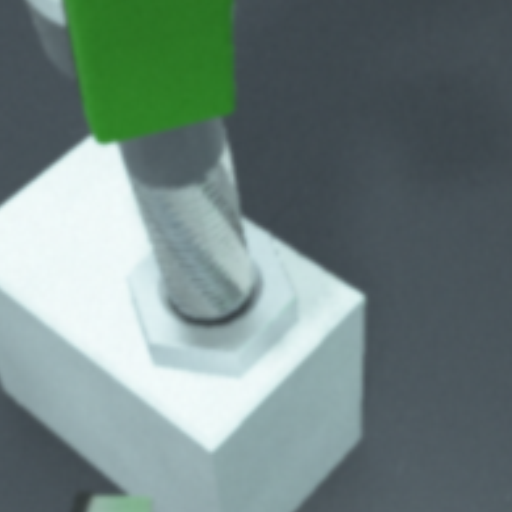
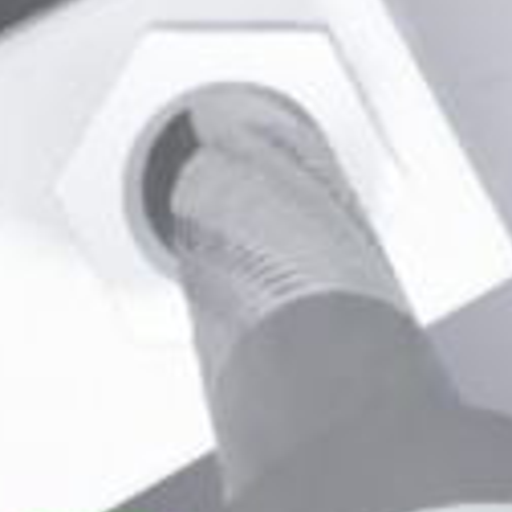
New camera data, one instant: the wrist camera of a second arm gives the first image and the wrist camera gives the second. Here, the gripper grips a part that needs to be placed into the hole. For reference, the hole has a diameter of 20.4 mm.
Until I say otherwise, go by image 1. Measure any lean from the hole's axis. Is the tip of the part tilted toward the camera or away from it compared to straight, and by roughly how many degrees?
Away from the camera, 10°
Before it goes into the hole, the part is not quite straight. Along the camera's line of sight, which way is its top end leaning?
Toward the camera
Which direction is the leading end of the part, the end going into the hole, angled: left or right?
right
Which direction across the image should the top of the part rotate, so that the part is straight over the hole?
Right
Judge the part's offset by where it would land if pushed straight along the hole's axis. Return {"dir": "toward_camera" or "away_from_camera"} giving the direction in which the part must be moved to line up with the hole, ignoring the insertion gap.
{"dir": "away_from_camera"}
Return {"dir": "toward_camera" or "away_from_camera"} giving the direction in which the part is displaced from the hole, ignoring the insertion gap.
{"dir": "toward_camera"}
